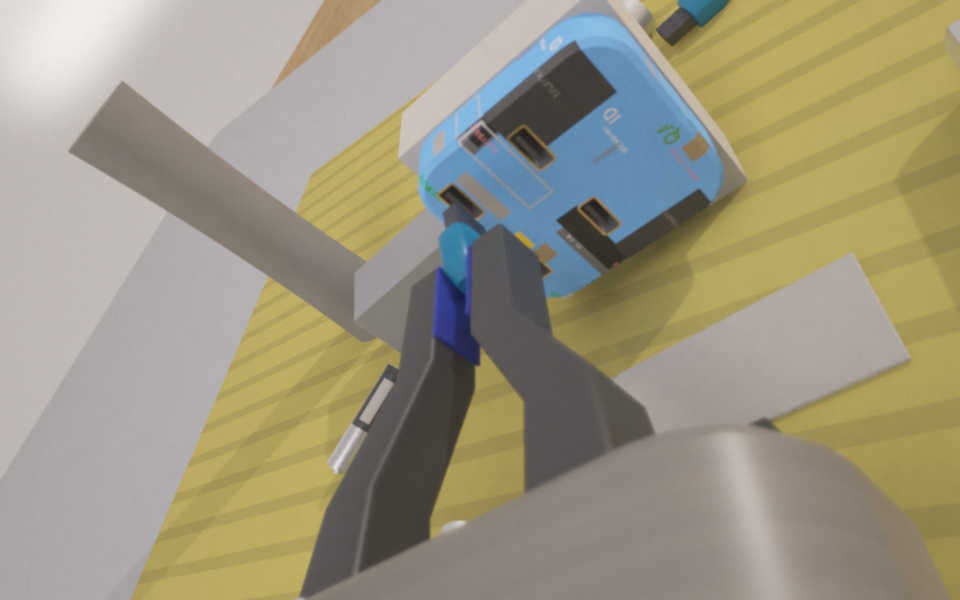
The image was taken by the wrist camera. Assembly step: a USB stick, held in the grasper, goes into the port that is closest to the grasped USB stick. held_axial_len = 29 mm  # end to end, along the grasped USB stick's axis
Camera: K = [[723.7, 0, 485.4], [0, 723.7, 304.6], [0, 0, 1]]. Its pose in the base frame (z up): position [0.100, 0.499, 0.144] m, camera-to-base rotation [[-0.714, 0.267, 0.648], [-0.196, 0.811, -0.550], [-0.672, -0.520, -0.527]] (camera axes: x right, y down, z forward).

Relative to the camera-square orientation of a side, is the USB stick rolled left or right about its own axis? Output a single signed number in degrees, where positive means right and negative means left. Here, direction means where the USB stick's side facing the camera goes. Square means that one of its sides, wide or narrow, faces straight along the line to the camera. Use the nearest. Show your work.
Across its tip, its midline runs from [457, 225] to [469, 214]
Square to the camera, that would run from [455, 221] to [472, 218]
So it's rolled about 34° left
Answer: -34

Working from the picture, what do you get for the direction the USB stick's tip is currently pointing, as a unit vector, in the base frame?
[0.41, -0.91, 0.05]

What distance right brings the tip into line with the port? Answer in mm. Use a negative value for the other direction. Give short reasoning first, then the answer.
Tip at [463, 219], port at [461, 203]
Gap along the axis ≈ 6.4 mm
Pushed straight in, it lands at [463, 205]
Its miss has a component of 2.0 px right
Scale that way ≈ 3.7 px/mm
Offset = 2.0 / 3.7 = 0.5 mm
Answer: -0.5

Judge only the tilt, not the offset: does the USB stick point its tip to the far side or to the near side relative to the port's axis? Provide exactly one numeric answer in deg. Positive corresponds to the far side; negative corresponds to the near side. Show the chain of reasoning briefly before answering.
If it were straight, the USB stick would be seen about 37° from end-on
It's seen about 35° from end-on
Its rear end leans 37 - 35 = 2° to the near side, so its tip points to the far side
Answer: 2

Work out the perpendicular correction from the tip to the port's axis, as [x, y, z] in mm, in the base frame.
[0.0, 0.0, 0.8]

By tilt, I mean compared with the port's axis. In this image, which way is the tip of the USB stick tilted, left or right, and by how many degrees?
Left, 6 degrees

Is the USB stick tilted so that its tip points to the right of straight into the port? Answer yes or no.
no
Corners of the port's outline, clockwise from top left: [438, 195], [451, 184], [484, 212], [470, 222]
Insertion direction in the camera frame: [-0.04, -0.69, 0.72]
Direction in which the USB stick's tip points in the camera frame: [-0.15, -0.65, 0.74]
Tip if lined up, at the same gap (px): [461, 218]
